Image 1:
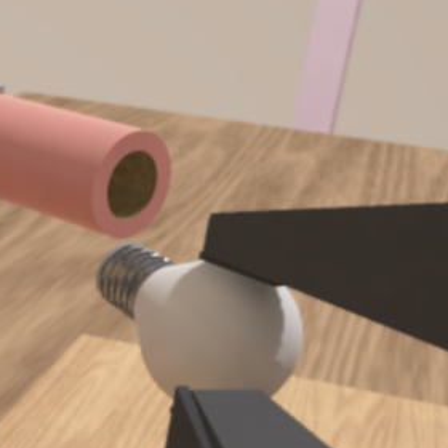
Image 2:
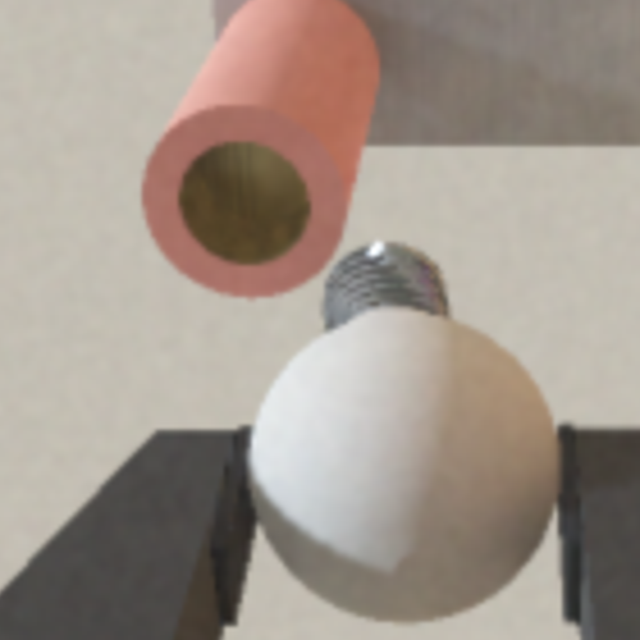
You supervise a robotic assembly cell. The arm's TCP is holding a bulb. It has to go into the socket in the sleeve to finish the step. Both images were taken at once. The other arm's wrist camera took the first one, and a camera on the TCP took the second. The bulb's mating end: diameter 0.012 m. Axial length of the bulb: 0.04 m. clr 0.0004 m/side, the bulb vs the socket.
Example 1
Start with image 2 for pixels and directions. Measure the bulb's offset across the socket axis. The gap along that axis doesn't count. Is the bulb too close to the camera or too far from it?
Too far
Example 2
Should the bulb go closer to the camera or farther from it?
Closer
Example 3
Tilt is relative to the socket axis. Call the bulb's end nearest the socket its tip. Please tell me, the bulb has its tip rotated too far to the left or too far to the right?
Too far to the left.
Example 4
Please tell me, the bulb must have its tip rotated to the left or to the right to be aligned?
To the right.
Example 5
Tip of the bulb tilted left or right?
Left
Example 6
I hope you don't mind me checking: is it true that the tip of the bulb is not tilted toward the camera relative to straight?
No
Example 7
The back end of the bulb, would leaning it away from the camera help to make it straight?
No
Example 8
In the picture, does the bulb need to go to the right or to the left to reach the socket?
It needs to go to the left.
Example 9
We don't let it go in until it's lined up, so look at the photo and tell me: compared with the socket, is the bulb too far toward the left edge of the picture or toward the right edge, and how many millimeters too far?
Toward the right edge, 15 mm
